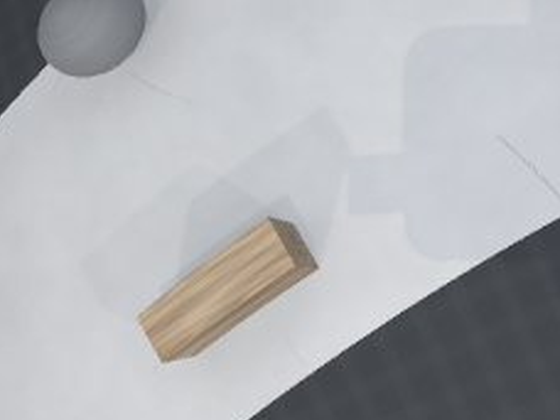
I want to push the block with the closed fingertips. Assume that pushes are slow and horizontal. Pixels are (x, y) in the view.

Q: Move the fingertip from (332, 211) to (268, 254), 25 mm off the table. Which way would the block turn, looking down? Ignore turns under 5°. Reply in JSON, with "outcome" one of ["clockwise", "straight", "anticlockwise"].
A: {"outcome": "straight"}

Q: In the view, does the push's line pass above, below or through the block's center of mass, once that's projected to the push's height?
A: Through it

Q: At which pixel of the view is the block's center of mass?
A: (227, 290)
